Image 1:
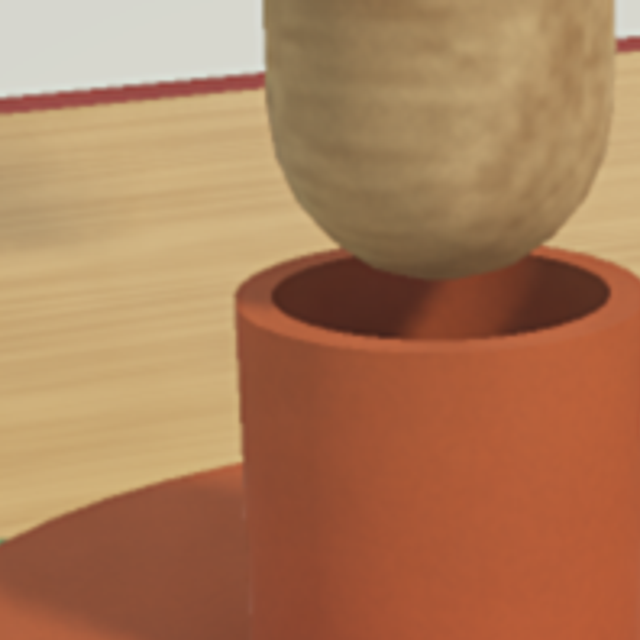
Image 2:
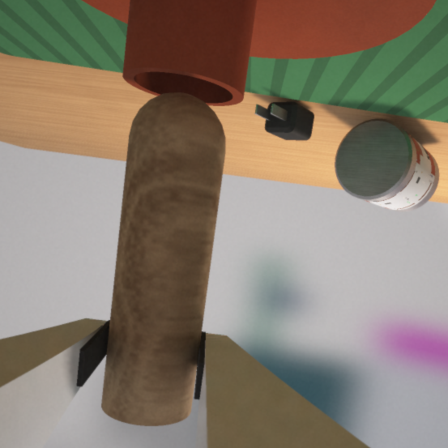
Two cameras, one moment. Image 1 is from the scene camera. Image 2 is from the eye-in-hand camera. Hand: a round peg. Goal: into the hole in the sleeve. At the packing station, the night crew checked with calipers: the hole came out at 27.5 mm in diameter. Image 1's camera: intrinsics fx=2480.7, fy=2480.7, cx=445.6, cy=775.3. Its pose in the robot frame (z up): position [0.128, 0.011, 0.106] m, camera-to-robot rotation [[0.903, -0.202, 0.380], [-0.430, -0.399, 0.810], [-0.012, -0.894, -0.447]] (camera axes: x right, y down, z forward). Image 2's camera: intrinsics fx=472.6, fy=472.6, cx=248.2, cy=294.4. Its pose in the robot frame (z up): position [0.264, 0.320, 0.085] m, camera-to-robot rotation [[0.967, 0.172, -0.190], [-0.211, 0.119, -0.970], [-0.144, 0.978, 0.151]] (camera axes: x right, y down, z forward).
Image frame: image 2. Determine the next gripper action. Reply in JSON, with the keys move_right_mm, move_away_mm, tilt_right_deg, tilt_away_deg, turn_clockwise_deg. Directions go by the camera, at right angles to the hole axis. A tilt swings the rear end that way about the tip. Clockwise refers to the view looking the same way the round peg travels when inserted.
{"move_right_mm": -0.1, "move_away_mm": 0.0, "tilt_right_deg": 0, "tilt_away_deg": 0, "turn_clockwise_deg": 0}
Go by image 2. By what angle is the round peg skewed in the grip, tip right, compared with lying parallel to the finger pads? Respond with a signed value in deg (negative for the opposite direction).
0
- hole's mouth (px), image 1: (441, 291)
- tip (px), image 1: (442, 271)
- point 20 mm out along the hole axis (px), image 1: (437, 37)
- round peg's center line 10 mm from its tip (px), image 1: (440, 146)
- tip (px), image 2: (183, 95)
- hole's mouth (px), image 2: (184, 88)
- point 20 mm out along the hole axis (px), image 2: (175, 162)
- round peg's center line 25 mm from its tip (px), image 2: (173, 185)
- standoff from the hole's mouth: 2 mm
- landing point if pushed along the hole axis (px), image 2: (184, 89)
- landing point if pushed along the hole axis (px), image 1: (442, 291)
